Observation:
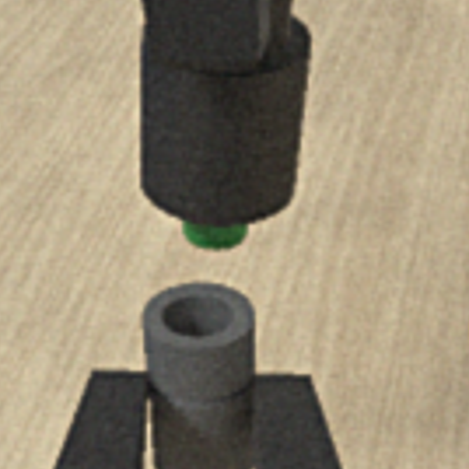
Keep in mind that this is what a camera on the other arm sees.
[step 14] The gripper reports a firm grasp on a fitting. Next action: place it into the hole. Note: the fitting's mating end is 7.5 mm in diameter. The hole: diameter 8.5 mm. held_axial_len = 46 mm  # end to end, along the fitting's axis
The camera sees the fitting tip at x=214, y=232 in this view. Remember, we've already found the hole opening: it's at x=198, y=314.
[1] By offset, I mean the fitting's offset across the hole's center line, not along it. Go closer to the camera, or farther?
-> Closer.

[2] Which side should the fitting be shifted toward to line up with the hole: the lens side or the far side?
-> the lens side

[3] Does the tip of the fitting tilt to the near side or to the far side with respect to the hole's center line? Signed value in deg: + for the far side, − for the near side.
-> 3

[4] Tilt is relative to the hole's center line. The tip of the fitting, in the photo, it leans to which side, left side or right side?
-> left

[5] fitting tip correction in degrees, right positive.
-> 4

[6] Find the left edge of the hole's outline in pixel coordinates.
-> x=162, y=315

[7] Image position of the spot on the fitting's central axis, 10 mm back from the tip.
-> x=219, y=155

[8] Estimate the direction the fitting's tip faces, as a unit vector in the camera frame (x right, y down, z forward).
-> [-0.04, 0.73, 0.68]

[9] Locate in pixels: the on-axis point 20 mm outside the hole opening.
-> x=192, y=161

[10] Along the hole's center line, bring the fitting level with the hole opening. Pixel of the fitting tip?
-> x=216, y=304

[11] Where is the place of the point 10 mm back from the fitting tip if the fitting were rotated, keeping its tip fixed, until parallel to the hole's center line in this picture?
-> x=212, y=153
